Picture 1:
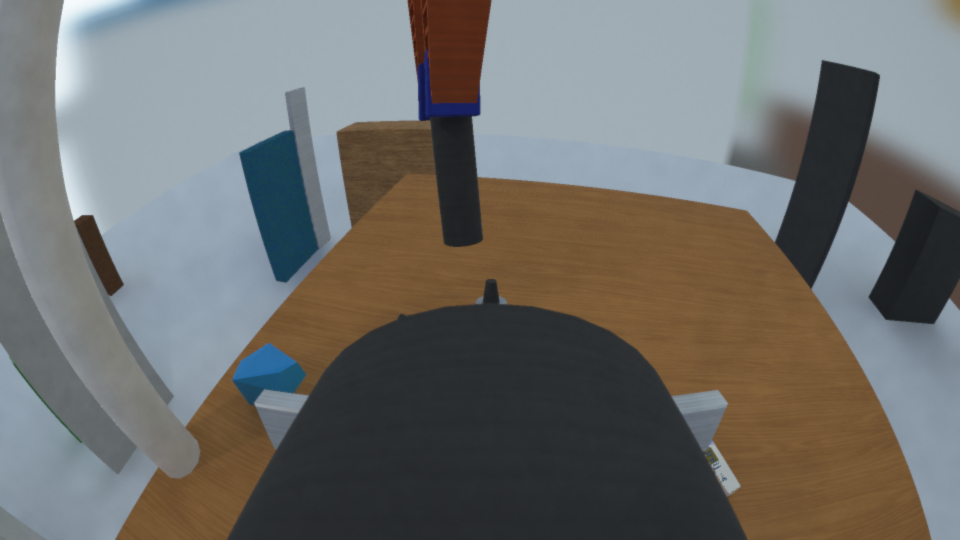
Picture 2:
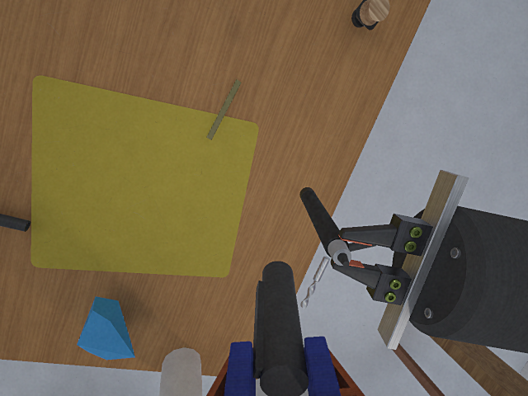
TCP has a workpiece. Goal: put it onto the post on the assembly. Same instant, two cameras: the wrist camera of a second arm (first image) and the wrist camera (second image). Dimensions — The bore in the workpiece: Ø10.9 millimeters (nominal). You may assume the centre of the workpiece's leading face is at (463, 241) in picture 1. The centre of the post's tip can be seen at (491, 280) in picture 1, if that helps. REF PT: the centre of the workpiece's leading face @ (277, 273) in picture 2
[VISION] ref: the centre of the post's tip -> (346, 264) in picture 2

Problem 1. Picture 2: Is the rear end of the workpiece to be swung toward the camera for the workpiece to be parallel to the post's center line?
yes
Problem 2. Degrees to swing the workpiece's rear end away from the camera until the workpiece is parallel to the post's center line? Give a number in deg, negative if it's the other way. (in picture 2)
-3
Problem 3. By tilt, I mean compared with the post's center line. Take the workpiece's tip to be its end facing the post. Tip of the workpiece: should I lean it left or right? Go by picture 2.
Left.
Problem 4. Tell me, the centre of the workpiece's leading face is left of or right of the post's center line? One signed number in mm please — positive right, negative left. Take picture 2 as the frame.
-32
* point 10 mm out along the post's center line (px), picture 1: (490, 247)
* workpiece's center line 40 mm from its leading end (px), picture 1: (452, 131)
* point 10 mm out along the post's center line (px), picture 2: (352, 275)
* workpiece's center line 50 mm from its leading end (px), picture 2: (283, 370)
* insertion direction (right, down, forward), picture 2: [-0.01, -0.28, 0.96]
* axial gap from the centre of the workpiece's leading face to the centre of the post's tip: 3 mm
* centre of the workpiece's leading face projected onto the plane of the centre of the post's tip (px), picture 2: (277, 270)
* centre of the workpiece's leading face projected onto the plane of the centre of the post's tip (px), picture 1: (463, 248)
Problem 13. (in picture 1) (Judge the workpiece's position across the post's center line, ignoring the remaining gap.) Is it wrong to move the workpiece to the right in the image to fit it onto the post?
No
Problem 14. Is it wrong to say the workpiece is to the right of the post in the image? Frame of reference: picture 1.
Yes
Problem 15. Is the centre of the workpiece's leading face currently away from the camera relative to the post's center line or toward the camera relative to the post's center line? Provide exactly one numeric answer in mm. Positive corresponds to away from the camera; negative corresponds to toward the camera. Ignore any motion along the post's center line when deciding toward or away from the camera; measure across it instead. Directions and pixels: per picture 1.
32
